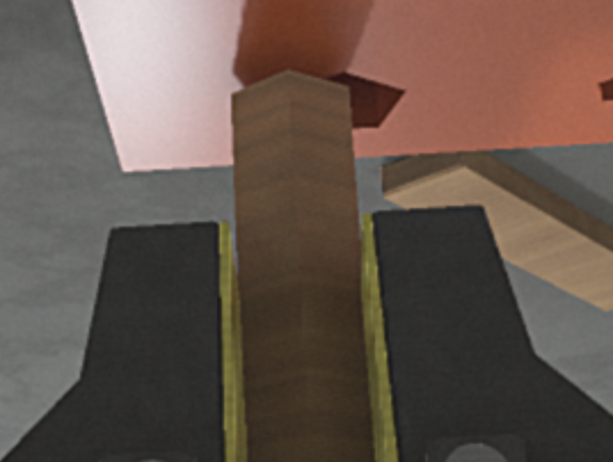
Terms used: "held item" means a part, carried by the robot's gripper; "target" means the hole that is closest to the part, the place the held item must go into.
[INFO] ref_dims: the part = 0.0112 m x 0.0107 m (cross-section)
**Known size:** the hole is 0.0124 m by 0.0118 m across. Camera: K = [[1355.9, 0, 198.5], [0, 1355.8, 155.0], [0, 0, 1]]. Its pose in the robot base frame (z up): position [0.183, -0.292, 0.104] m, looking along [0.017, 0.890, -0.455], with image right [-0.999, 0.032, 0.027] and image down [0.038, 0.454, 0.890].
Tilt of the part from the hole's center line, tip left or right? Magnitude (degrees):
0°
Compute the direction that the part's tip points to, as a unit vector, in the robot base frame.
[-0.01, -0.04, -1.00]
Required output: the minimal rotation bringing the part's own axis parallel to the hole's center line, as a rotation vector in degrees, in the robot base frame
[2, 0, 0]
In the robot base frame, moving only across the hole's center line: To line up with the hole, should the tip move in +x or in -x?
-x
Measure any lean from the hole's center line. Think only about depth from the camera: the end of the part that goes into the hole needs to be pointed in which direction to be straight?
Away from the camera
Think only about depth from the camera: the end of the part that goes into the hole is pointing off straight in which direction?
Toward the camera
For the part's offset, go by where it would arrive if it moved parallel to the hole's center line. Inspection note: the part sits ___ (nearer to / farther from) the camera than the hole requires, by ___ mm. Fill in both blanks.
Nearer to, 4.2 mm
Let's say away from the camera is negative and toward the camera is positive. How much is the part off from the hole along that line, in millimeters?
+4.2 mm
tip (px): x=290, y=99
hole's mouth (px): x=342, y=104
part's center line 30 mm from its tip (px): x=307, y=406
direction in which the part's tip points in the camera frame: [-0.02, -0.91, 0.42]
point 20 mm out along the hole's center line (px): x=358, y=294
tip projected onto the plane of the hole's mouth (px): x=289, y=87
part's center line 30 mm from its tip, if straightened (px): x=310, y=403
